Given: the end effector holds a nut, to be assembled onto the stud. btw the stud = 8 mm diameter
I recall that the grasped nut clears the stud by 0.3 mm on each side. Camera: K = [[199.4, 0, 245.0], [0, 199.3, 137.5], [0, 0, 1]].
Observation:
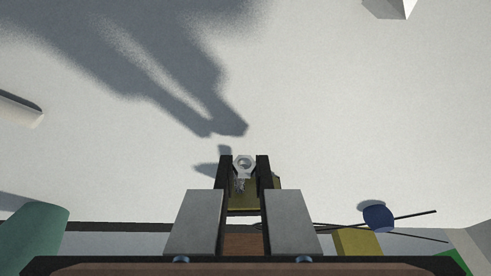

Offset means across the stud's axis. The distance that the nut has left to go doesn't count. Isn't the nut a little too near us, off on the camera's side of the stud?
Yes
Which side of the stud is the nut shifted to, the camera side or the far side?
The camera side, 6.7 mm.
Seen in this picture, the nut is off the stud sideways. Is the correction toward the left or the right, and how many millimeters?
Toward the left, 3.4 mm
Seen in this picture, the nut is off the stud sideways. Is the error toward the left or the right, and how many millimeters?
Toward the right, 3.4 mm
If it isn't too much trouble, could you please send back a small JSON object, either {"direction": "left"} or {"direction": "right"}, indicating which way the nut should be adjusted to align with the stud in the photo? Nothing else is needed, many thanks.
{"direction": "left"}
